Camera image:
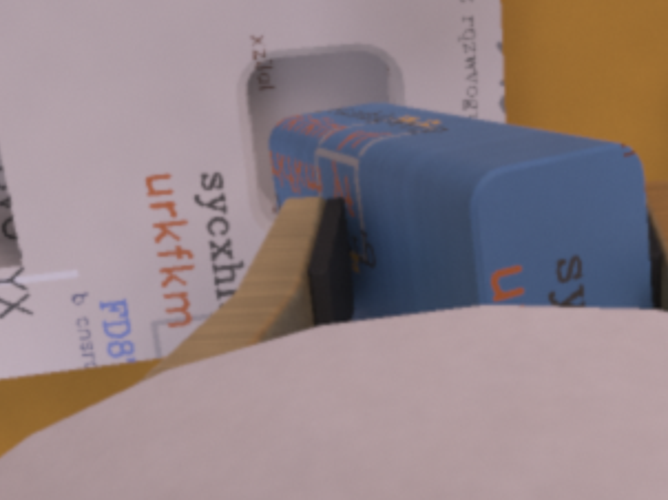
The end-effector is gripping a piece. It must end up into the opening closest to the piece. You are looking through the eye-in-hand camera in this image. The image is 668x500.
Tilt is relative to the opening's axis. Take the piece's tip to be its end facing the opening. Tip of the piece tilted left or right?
Left

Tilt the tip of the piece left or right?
Right

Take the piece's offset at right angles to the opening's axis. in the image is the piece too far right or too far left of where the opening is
too far right

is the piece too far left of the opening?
no

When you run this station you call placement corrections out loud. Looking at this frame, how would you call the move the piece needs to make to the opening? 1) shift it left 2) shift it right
1

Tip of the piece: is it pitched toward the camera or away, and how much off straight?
Away, 5.3°

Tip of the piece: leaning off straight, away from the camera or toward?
Away

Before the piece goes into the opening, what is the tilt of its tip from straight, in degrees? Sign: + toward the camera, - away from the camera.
-5.3°
